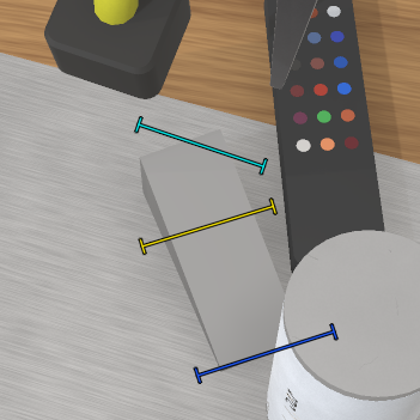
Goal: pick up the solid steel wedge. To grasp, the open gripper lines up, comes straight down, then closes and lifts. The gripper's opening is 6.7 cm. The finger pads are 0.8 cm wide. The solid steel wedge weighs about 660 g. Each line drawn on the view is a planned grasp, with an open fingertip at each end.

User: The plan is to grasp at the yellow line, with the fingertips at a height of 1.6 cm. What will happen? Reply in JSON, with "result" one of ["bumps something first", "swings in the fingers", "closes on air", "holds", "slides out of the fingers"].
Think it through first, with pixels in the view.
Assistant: Open fingertips: (142, 246) and (273, 206)
Way in: clear.
The fingers overlap it by 1.0 cm from their tips.
Width at the pads: 4.1 cm
Once gripped, the pads press on it head-on.
Weight: about 660 g
Center of mass: (208, 228), 0.1 cm horizontally from the middle of where it's gripped
The pads can hold that.
Answer: {"result": "holds"}
